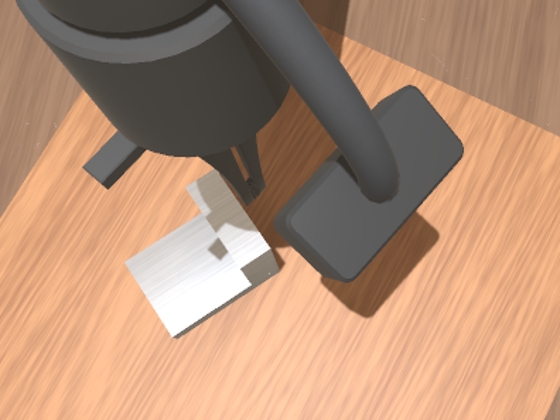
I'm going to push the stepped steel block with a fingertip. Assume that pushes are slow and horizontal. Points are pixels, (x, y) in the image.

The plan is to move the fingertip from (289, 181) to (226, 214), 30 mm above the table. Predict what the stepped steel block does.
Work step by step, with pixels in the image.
In the image, it goes mostly left.
The center of mass is at (217, 249). Projected to the push's height, it's at (213, 243).
The push's line passes above the center of mass.
Pushing left, above the center of mass, turns it counterclockwise.
Answer: It slides, and turns counterclockwise by about 15° (seen from above).
